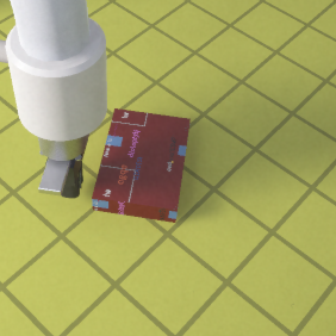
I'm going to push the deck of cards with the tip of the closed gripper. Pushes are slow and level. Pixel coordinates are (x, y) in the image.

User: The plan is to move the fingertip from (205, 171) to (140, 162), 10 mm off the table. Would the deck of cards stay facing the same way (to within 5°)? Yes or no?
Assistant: Yes
